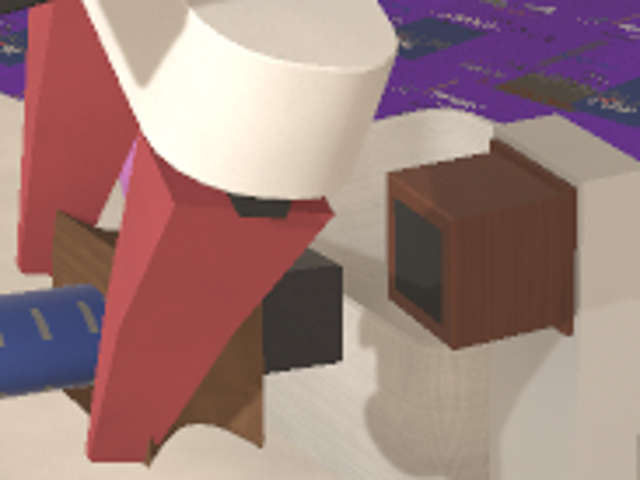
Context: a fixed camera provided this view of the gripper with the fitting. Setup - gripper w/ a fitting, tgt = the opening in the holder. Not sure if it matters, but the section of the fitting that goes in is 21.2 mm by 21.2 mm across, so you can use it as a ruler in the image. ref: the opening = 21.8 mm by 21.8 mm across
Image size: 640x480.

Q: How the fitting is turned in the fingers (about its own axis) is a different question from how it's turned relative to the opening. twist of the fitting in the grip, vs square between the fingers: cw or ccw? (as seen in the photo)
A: ccw
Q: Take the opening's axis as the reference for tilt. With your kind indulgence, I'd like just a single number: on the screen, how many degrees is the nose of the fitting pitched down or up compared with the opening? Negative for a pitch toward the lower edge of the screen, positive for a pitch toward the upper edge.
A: -4°
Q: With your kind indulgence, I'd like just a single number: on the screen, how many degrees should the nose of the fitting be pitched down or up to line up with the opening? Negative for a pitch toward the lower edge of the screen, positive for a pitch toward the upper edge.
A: +4°
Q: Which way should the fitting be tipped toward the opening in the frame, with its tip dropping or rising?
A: rising
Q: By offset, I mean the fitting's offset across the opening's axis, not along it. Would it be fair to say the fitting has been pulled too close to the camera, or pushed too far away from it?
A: pushed
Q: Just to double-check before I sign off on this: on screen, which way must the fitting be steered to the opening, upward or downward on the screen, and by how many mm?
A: Upward, 3.7 mm
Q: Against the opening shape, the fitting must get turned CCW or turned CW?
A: CW
